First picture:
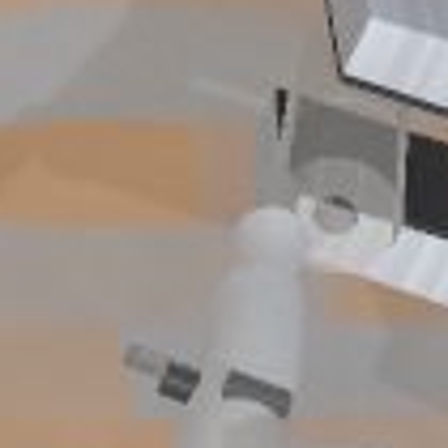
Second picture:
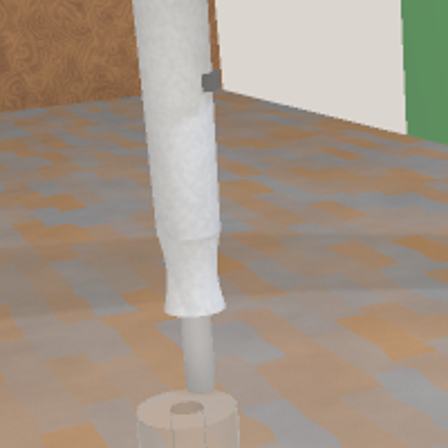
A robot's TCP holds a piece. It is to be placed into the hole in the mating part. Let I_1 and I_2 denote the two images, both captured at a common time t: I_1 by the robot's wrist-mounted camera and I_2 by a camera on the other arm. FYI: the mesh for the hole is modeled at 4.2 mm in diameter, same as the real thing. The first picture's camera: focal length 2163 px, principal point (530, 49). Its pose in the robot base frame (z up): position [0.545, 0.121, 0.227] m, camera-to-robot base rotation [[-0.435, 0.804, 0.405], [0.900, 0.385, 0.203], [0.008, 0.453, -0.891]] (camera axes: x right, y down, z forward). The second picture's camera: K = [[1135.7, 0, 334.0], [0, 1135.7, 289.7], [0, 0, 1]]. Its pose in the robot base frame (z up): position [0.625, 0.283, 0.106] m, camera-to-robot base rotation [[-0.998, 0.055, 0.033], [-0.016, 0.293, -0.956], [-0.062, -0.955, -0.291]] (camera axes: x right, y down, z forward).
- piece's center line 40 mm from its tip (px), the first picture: (236, 439)
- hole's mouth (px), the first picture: (335, 216)
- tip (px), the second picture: (201, 387)
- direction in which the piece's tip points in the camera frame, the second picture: [0.04, 0.95, 0.30]
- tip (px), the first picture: (279, 184)
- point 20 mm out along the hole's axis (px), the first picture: (322, 333)
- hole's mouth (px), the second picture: (186, 407)
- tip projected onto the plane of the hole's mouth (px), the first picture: (279, 183)
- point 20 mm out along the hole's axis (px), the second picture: (173, 253)
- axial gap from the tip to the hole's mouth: 0 mm
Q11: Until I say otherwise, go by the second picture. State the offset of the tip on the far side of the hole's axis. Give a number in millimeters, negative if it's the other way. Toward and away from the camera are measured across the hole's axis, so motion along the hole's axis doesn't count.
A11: 6
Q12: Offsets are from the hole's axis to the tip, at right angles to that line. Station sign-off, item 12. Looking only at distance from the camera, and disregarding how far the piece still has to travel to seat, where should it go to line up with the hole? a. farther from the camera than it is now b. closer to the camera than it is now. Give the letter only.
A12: b
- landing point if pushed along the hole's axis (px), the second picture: (201, 388)
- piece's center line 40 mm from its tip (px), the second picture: (176, 77)
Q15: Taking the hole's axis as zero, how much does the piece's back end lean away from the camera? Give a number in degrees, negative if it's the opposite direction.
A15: 0
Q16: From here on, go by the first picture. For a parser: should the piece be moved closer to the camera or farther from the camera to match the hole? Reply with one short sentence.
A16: It should be moved farther from the camera.
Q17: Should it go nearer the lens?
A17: No
